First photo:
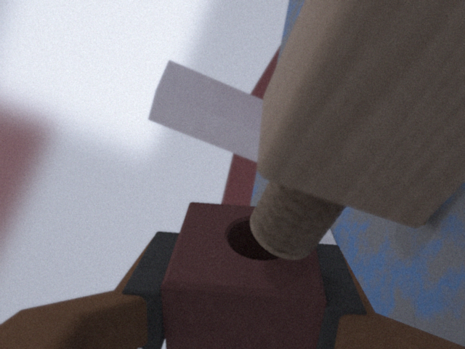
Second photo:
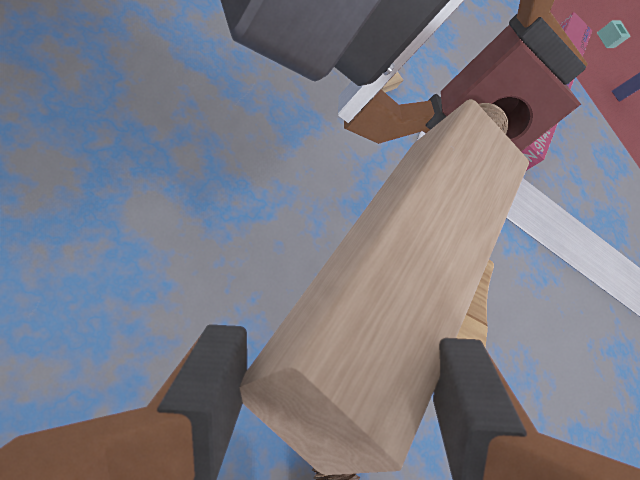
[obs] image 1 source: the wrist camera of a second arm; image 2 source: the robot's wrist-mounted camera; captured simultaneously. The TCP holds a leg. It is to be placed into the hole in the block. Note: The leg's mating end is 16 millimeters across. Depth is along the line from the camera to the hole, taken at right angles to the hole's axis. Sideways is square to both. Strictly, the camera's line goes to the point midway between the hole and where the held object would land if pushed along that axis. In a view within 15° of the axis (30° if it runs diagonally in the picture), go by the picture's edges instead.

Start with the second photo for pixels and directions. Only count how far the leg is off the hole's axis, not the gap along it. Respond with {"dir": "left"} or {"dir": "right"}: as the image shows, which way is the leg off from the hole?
{"dir": "left"}
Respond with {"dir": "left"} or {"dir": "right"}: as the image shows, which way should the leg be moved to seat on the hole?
{"dir": "right"}
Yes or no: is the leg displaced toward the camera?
Yes
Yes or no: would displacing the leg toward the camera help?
No
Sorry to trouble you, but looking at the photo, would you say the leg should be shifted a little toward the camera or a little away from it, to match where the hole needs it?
away
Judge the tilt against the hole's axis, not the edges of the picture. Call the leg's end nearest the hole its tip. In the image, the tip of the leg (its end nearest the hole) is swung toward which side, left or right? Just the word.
right
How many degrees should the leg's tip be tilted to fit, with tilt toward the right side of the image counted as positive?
-19.9°
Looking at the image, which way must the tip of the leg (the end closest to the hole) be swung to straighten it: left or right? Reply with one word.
left
